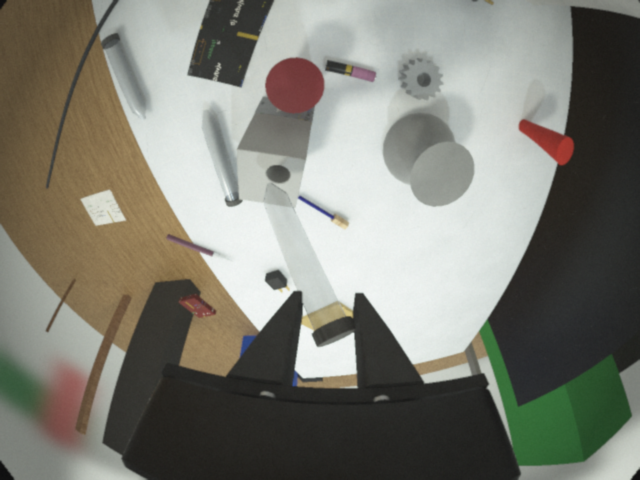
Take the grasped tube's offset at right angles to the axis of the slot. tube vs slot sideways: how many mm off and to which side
4 mm, left
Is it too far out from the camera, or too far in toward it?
Too far in toward the camera, 3 mm.
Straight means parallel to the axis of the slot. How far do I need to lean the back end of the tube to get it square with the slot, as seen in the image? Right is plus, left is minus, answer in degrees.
-25°
